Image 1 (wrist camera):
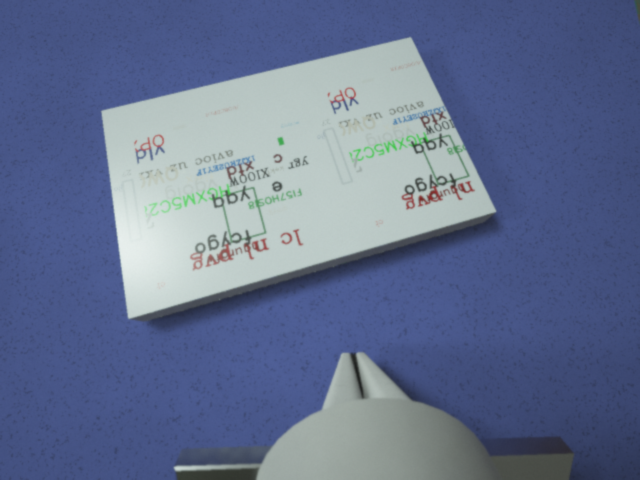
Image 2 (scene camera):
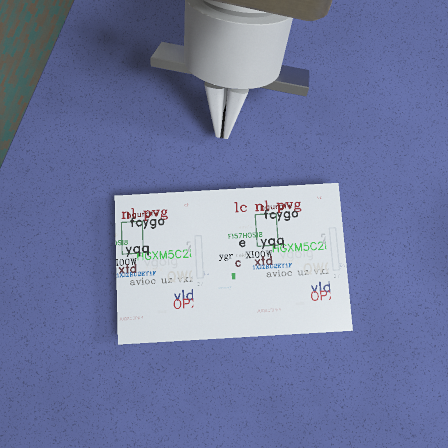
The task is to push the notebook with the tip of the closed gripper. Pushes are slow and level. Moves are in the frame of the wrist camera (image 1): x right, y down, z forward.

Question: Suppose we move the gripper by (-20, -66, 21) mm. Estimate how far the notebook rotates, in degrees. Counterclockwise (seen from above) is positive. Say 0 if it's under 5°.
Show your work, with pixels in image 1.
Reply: The push goes from (353, 371) to (301, 199).
In image 1, it goes mostly up.
The center of mass is at (290, 166).
The push's line passes through the center of mass.
Pushing up, through the center of mass, slides it with almost no turn.
Answer: 0
